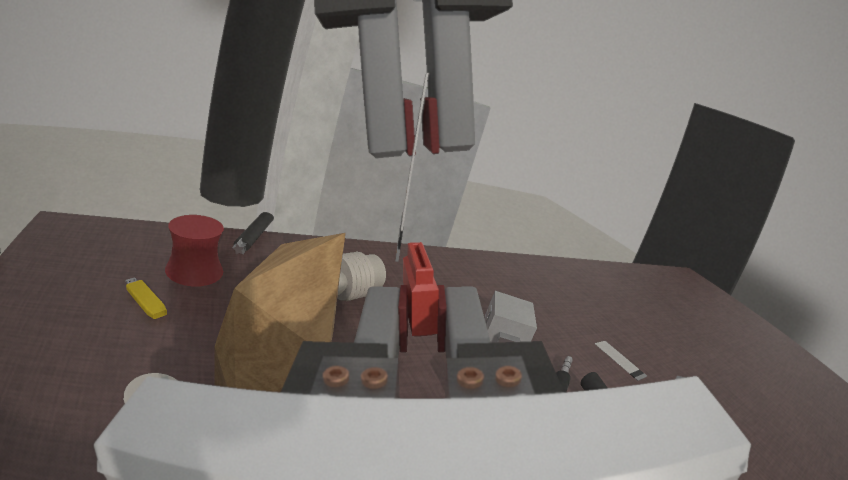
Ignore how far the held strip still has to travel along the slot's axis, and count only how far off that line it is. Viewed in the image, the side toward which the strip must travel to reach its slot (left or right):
Right
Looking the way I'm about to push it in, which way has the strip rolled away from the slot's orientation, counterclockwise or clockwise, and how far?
Clockwise, 8°.
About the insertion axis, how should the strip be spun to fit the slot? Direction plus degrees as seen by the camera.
CCW 8°
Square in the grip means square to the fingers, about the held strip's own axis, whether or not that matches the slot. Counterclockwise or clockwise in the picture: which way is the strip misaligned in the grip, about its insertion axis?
clockwise
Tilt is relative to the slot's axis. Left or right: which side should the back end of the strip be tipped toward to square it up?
Left
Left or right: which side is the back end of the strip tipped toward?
Right
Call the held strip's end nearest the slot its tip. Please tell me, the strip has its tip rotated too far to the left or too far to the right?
Too far to the left.
